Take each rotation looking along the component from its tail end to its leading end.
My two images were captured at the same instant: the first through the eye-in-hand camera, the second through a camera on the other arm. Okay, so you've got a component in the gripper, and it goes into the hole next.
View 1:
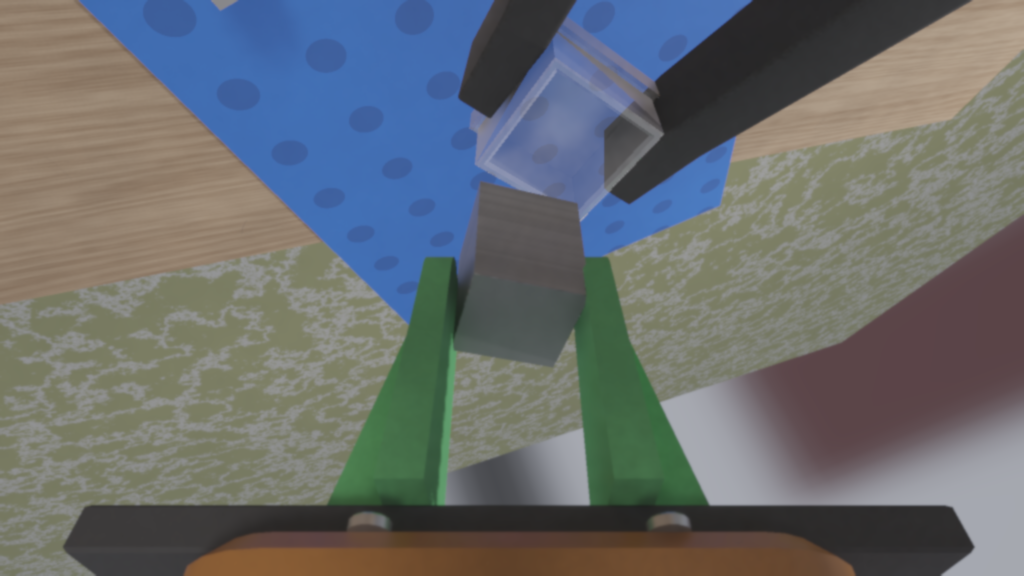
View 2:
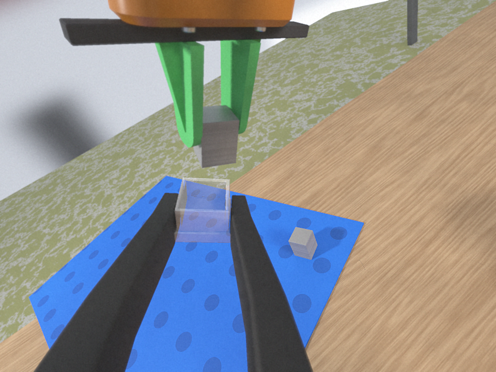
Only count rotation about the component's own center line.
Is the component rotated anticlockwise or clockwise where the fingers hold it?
Clockwise
